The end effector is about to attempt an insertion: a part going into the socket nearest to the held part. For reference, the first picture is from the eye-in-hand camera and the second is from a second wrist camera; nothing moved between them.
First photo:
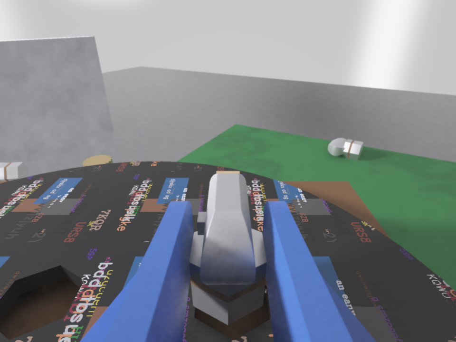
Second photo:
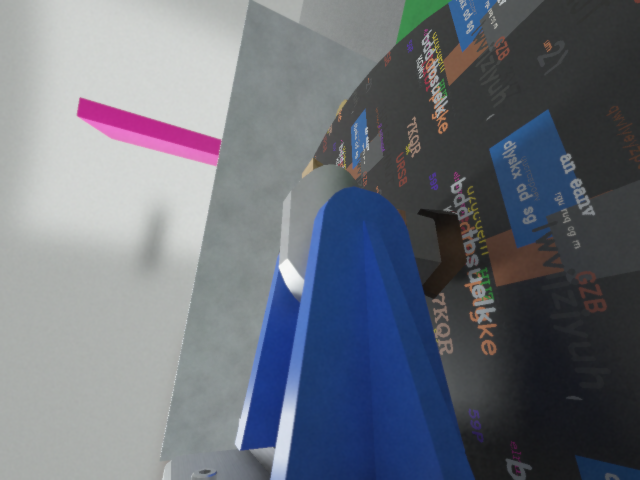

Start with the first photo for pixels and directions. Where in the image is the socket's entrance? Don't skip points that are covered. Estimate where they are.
[233, 297]
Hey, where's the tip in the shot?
[227, 291]
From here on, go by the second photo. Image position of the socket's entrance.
[426, 251]
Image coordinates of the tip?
[411, 253]
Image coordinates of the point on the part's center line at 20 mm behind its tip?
[352, 241]
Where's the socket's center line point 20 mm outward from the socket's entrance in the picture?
[369, 238]
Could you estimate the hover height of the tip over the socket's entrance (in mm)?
4.4 mm
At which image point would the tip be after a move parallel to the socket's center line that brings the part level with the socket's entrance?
[422, 255]
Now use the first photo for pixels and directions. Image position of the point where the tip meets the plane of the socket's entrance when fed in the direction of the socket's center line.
[227, 300]
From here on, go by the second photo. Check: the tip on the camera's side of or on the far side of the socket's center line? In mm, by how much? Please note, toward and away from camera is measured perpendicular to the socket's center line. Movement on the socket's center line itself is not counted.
Far side, 1.2 mm
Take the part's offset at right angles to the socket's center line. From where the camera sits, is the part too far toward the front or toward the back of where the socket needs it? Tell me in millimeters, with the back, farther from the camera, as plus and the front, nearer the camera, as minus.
+1.2 mm
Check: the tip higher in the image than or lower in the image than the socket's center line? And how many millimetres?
Lower, 1.5 mm
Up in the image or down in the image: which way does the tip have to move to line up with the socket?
Up
